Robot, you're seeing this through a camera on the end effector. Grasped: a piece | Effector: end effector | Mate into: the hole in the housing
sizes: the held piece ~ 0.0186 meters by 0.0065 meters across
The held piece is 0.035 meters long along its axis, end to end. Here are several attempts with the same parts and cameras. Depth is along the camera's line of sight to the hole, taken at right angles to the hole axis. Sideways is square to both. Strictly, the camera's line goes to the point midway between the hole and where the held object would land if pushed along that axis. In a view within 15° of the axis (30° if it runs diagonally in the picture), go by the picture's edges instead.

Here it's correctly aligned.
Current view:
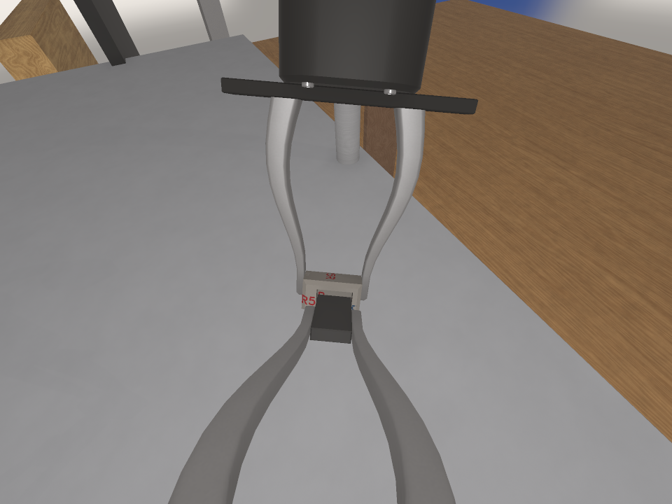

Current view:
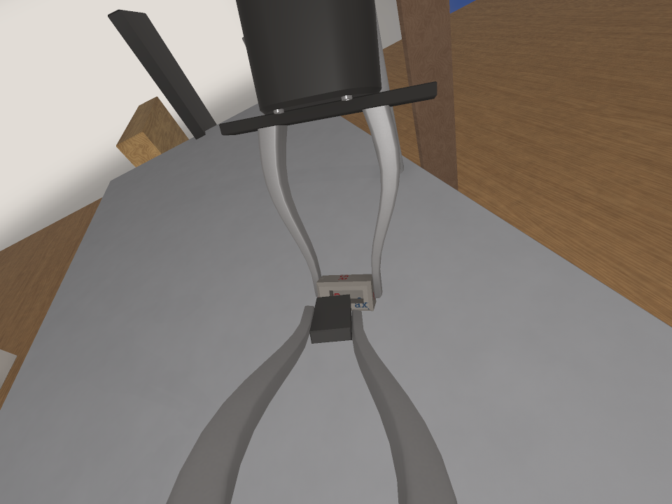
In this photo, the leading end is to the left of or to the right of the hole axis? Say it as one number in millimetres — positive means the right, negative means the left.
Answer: -5.1
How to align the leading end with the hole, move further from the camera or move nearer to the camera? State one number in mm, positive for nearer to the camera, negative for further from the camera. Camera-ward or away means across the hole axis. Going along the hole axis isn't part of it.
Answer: -0.2
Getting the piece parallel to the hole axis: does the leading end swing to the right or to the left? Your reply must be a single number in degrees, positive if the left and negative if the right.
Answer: -12
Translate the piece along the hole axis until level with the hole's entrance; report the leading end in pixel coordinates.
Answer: [339, 292]
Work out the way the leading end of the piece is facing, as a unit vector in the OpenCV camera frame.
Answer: [0.03, -0.29, 0.96]

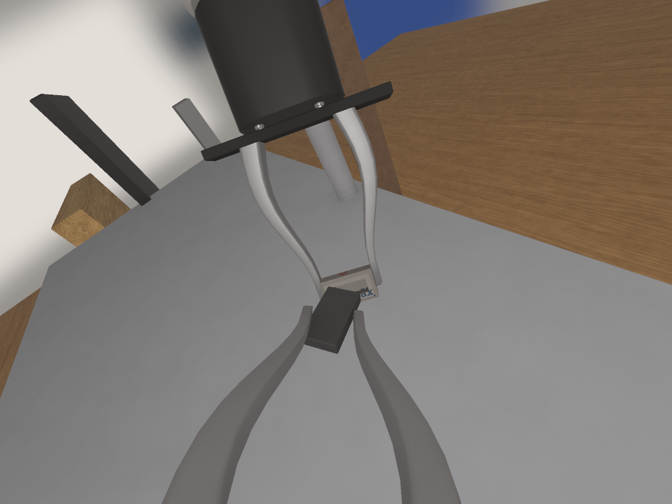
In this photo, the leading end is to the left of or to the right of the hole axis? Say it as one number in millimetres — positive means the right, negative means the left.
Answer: -3.4
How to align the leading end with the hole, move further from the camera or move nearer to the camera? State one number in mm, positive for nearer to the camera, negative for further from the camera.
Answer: -3.7
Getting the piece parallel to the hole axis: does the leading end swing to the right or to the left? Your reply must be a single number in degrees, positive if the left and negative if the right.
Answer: 14
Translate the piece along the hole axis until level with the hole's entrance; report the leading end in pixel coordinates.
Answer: [346, 282]
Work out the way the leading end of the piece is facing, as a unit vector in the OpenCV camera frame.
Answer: [0.37, -0.59, 0.72]

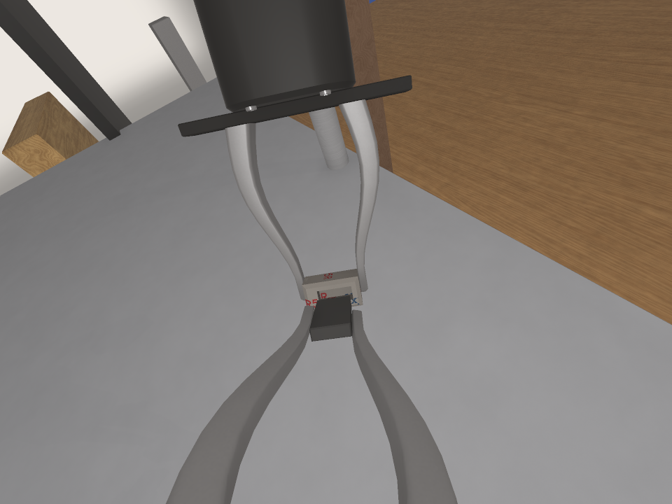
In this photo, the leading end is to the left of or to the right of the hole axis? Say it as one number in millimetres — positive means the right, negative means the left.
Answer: 0.1
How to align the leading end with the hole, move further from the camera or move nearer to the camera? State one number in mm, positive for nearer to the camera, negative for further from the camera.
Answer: 0.1
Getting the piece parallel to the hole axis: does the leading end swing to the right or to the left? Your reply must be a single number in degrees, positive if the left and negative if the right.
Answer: 1
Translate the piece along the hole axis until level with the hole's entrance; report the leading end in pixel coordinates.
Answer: [335, 295]
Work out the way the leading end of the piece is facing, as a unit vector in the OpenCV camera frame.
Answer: [0.04, -0.20, 0.98]

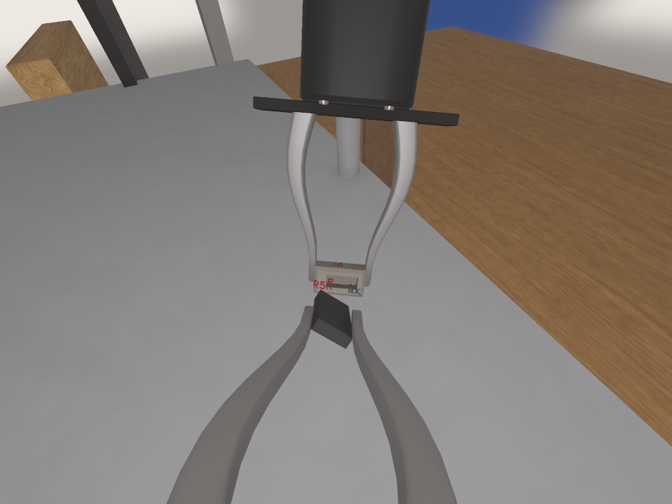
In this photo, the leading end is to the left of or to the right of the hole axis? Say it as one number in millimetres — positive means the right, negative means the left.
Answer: -5.5
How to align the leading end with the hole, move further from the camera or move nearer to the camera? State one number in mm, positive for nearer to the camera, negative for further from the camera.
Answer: 1.3
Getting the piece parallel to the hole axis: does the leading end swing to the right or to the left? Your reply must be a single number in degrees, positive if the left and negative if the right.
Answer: -3
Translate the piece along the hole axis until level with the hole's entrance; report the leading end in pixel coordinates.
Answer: [333, 283]
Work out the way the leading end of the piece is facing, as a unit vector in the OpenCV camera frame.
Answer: [-0.02, -0.24, 0.97]

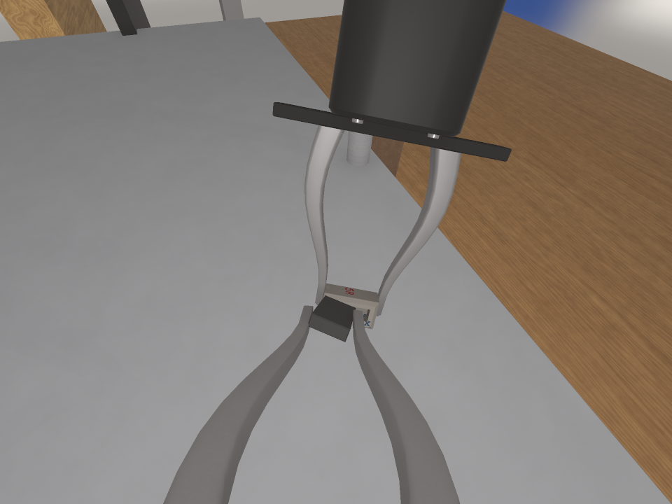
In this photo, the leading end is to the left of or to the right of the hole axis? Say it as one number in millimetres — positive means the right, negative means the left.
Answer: -7.8
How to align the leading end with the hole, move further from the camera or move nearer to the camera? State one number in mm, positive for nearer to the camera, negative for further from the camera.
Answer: -10.2
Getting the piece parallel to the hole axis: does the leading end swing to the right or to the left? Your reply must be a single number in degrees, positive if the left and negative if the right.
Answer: 6
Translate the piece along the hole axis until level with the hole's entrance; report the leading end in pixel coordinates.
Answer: [339, 297]
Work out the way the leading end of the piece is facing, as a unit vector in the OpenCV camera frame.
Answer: [0.14, -0.08, 0.99]

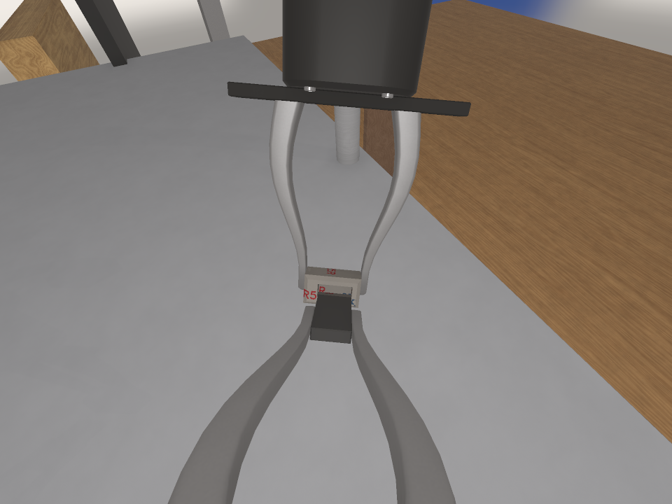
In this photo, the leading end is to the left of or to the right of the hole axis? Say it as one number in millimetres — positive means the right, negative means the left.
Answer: 0.2
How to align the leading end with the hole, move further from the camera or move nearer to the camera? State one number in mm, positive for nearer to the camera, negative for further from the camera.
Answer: 0.1
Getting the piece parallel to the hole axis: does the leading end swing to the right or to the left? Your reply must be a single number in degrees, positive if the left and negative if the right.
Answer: 0
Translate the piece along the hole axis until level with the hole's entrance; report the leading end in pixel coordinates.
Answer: [334, 292]
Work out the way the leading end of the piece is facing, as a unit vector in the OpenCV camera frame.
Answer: [0.04, -0.29, 0.96]

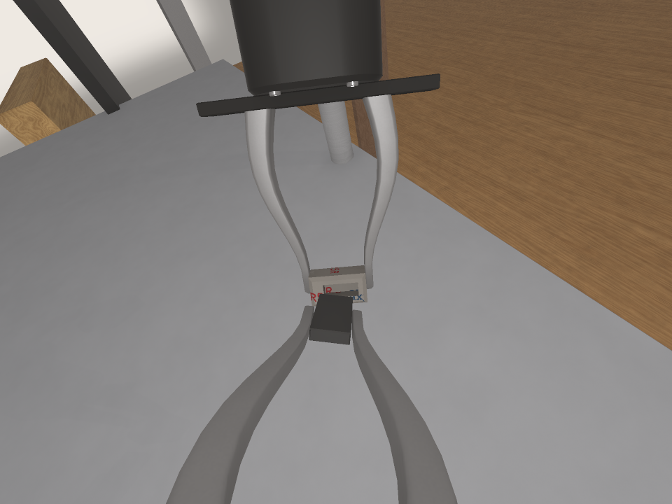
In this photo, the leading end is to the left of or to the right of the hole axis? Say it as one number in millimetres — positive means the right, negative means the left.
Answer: -2.6
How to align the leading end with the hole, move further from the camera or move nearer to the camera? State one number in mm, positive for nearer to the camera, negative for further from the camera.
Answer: 1.6
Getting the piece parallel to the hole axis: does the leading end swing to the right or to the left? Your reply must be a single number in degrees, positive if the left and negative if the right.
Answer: 3
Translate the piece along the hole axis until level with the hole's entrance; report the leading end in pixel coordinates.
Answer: [336, 292]
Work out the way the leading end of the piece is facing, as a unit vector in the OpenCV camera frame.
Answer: [0.08, -0.32, 0.95]
